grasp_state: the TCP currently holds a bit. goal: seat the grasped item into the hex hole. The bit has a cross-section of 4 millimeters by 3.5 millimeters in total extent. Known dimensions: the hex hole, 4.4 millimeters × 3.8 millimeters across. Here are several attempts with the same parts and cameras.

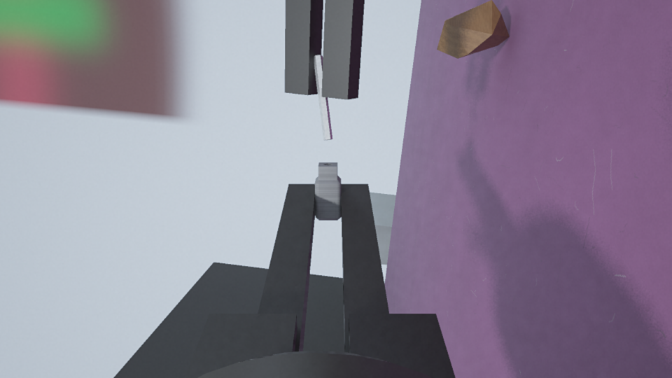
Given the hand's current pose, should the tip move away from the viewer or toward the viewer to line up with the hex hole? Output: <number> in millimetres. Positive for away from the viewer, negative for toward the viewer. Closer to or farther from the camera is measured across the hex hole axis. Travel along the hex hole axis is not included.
-1.3

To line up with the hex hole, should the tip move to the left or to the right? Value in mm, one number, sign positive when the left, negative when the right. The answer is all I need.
0.1

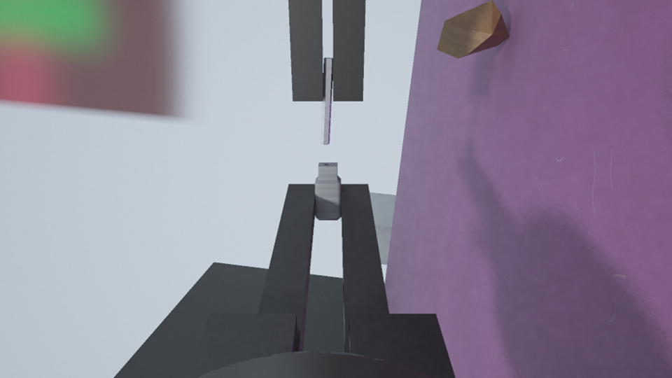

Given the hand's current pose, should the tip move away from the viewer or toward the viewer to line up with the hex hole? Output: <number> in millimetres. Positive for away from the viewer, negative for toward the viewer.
-1.3

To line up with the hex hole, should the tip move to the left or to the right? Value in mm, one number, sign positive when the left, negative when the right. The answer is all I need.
-1.3

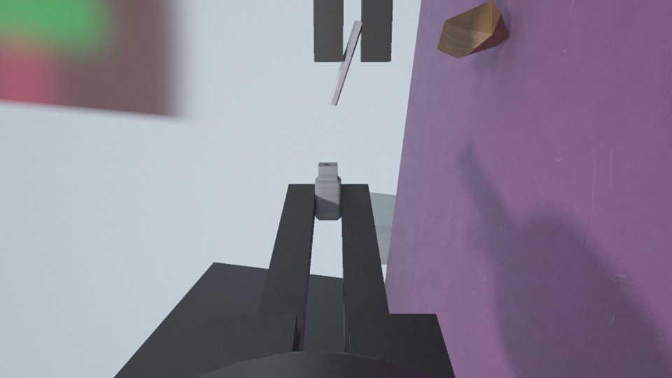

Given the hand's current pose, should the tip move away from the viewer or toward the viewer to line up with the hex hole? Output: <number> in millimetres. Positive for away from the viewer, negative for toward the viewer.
-7.6

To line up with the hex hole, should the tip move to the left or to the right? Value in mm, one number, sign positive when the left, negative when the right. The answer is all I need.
1.9
